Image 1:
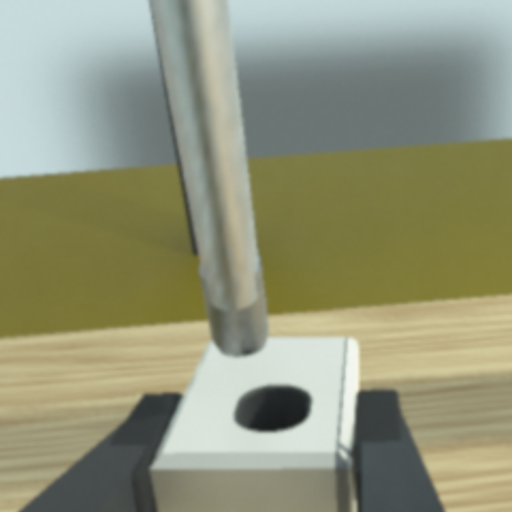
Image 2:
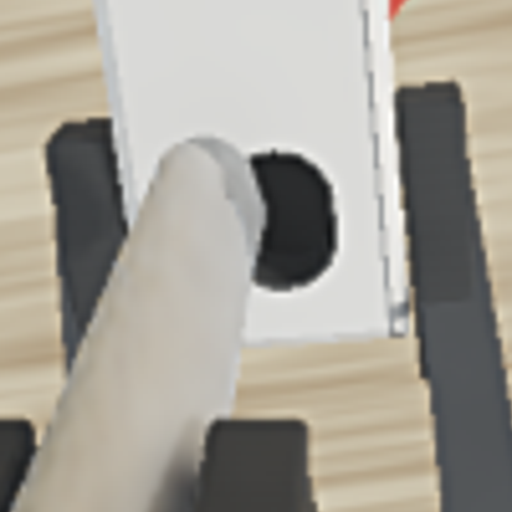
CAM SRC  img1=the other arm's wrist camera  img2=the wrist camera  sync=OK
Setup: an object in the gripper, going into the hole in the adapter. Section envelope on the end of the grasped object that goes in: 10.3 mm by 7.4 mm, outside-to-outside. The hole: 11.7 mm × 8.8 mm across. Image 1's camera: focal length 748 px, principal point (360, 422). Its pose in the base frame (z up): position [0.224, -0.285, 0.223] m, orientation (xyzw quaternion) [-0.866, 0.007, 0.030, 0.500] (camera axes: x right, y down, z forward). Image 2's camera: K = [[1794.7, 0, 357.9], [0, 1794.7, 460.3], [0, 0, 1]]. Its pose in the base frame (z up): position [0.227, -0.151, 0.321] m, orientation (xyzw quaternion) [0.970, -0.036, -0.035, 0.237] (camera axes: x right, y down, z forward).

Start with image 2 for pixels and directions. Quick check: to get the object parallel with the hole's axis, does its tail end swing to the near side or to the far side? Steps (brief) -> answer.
If it were straight, the object would be seen about 20° from end-on
It's seen about 23° from end-on
Its tail end leans 23 - 20 = 3° to the far side, so its tip points to the near side
Answer: near side
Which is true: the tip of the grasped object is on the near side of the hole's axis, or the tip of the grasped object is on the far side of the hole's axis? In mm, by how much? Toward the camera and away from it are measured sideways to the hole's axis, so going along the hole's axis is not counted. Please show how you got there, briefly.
Image 2: tip at (214, 187), hole at (279, 222)
Image 1: tip at (242, 341), hole at (273, 407)
Let g be the gap along the axis, d the offset away from image 2's camera, and s the offset to the right in image 2
s ≈ -5.7 mm
In image 2 it looks -2.0 mm out along the axis: 0.35 g + 0.94 d + 0.05 s = -2.0
In image 1 it looks 8.8 mm out along the axis: 0.88 g - 0.44 d - 0.21 s = 8.8
Solving: g = 6.5 mm, d = -4.3 mm
Answer: near side, 4.3 mm
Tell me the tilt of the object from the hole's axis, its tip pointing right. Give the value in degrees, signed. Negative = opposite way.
1
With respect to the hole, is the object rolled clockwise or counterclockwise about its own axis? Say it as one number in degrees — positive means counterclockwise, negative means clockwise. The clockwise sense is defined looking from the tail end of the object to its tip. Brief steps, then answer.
Across its tip, its midline runs from (178, 196) to (250, 179)
Matched to the hole, that would run from (177, 190) to (252, 185)
So it's rolled about 10° counterclockwise
Answer: 10
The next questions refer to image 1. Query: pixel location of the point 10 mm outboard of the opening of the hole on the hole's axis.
(267, 334)
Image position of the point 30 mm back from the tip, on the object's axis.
(204, 93)
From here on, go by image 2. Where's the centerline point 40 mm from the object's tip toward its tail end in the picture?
(147, 440)
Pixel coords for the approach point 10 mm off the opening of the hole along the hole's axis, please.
(273, 265)
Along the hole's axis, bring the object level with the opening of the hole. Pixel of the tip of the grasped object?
(220, 161)
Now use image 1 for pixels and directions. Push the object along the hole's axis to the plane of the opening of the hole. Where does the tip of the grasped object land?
(246, 386)
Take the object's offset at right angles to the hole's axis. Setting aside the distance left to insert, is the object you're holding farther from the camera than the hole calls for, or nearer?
Farther
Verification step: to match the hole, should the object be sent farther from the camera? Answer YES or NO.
NO
